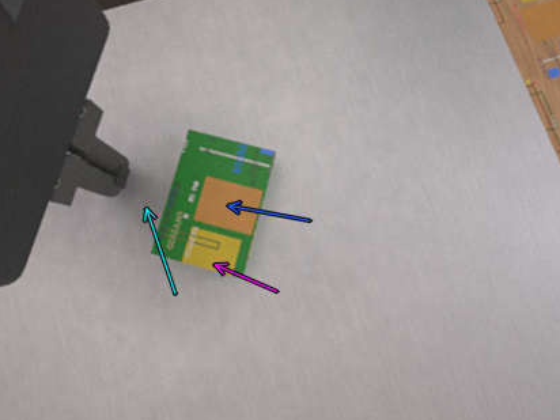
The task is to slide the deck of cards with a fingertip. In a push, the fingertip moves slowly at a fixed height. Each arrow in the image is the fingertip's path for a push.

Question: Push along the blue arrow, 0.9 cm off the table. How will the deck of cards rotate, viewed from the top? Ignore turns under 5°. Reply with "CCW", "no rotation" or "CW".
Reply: no rotation

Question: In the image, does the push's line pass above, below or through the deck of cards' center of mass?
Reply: Through it

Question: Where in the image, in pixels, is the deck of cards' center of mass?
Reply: [216, 203]

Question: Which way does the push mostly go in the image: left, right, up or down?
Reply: left

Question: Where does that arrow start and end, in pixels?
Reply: From [310, 220] to [228, 205]
